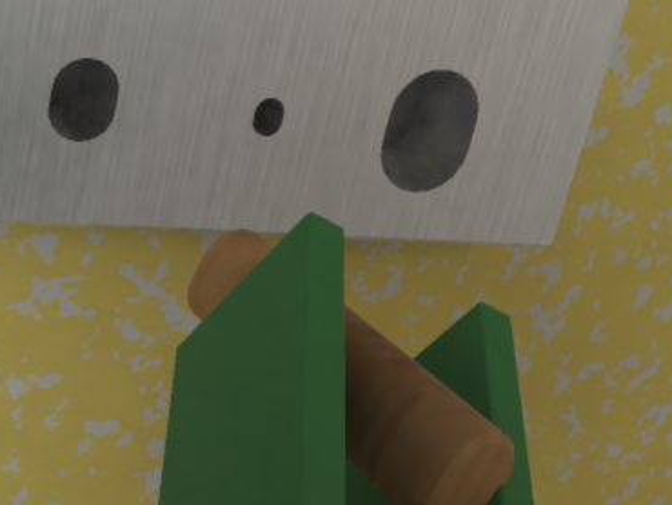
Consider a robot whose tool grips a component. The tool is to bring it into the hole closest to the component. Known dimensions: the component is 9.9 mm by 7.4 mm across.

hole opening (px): (83, 100)
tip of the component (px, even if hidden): (224, 272)
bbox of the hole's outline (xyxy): [48, 58, 118, 141]
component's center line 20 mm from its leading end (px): (340, 374)
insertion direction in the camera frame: [-0.41, -0.41, 0.81]
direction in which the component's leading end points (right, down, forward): [-0.56, -0.41, 0.72]
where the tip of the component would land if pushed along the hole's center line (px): (89, 97)

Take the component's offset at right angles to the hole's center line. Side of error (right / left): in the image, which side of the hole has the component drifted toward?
Right

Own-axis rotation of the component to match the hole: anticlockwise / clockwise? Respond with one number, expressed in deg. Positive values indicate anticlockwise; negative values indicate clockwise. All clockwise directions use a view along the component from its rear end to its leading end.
20

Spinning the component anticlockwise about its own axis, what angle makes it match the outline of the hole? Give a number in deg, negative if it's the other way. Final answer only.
20

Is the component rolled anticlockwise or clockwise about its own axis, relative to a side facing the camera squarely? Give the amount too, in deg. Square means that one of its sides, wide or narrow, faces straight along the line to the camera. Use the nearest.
16° anticlockwise

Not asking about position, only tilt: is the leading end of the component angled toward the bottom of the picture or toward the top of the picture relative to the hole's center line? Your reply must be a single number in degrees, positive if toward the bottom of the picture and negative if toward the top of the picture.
-2

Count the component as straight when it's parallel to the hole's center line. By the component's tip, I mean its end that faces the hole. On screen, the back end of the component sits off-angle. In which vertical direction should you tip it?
Up

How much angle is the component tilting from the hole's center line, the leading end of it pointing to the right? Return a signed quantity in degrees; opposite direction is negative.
-10

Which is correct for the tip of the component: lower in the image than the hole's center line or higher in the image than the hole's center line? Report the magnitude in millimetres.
0 mm
